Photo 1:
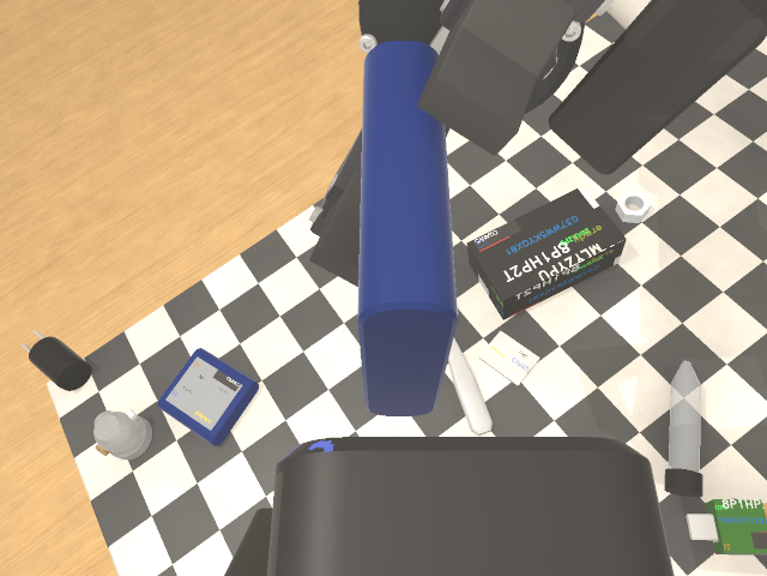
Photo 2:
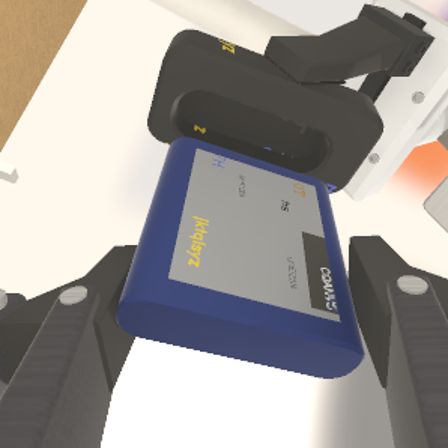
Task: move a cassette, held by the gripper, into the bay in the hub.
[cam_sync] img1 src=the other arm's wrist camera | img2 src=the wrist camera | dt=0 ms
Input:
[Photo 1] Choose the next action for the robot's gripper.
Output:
It's lined up and straight, so slide it straight in.
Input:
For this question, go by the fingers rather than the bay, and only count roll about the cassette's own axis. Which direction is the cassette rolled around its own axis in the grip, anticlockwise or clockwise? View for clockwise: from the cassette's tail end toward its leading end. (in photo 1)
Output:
clockwise
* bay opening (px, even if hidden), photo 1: (412, 505)
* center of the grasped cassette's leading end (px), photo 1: (403, 374)
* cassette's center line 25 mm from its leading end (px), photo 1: (401, 249)
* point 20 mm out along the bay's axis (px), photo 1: (409, 380)
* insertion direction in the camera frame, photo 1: [0.00, 0.88, -0.48]
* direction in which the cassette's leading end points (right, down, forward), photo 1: [0.00, 0.88, -0.48]
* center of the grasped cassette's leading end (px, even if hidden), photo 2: (248, 175)
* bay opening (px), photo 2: (253, 136)
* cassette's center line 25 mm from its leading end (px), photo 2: (247, 236)
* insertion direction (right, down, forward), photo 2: [0.04, -0.62, 0.78]
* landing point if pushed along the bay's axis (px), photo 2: (249, 137)
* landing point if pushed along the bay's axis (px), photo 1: (406, 506)
